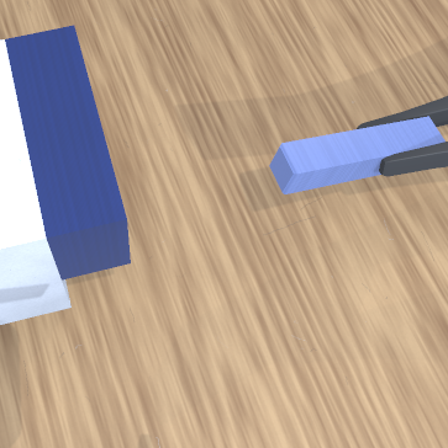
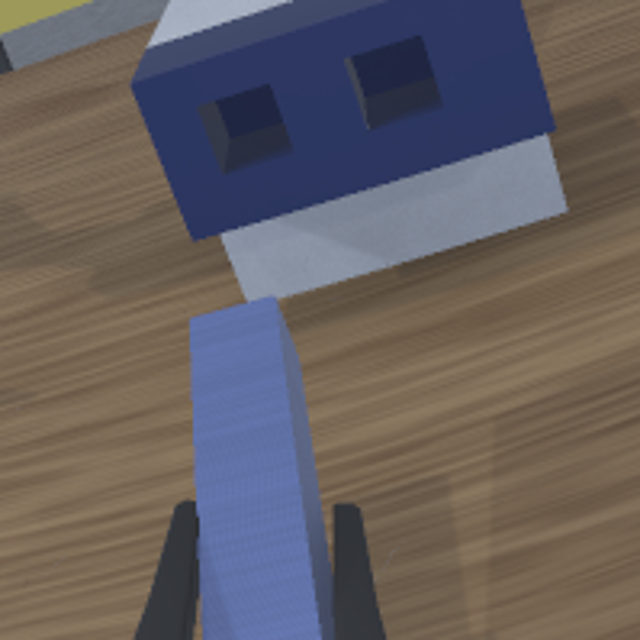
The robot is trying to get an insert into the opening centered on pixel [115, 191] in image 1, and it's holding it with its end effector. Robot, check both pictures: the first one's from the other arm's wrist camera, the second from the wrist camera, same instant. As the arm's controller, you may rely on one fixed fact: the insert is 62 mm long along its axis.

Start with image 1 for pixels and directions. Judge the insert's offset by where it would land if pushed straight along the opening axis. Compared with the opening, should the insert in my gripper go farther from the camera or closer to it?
It should go closer to the camera.
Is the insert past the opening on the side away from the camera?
Yes
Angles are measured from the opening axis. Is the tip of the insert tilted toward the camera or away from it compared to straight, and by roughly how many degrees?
Toward the camera, 11°
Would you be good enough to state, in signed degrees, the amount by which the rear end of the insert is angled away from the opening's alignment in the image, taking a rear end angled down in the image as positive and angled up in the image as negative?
+2°
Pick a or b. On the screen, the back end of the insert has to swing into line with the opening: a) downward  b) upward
b
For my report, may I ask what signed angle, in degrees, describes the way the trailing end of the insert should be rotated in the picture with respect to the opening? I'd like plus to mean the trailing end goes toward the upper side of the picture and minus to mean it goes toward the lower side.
+2°
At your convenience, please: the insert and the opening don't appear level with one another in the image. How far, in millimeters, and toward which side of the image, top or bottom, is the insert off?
Toward the bottom, 5 mm
